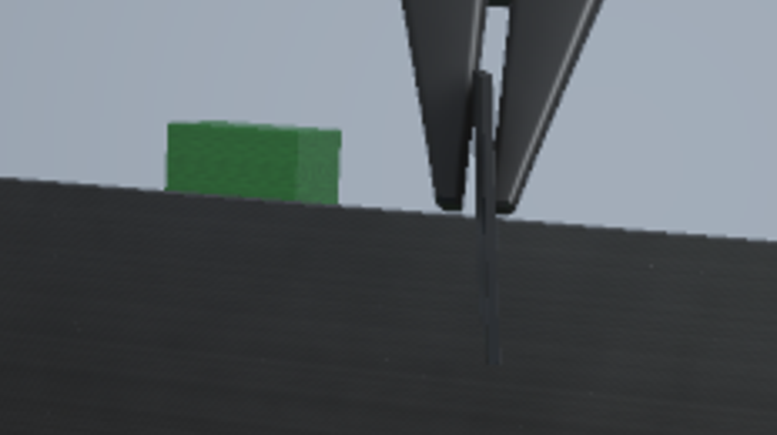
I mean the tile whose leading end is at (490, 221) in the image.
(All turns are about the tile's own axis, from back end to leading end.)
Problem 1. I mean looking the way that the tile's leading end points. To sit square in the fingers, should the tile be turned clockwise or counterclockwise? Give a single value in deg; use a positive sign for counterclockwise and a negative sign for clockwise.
5
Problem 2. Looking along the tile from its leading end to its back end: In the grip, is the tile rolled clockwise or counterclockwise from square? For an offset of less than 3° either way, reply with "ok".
counterclockwise
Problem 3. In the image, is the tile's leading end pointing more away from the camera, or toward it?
toward
